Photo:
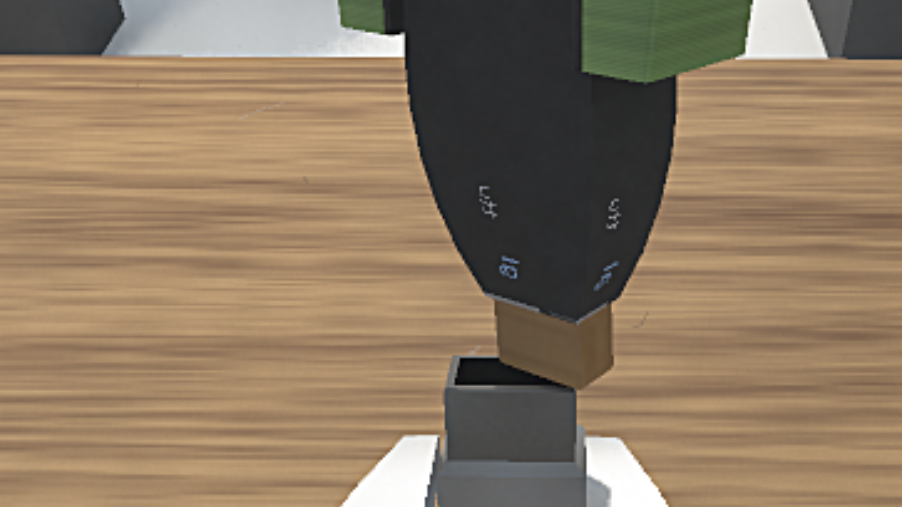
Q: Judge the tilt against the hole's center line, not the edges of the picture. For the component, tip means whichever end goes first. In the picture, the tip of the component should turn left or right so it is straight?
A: left

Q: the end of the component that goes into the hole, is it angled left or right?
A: right

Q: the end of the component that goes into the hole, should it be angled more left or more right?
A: left

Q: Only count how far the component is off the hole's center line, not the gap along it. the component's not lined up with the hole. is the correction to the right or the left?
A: to the left

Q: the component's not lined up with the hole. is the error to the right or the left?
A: to the right

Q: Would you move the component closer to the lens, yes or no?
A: No

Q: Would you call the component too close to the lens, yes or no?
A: Yes

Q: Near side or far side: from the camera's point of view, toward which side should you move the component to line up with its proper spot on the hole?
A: Far side

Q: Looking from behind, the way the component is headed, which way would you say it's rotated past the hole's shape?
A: Clockwise.

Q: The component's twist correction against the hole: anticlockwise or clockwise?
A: The twist correction is anticlockwise.
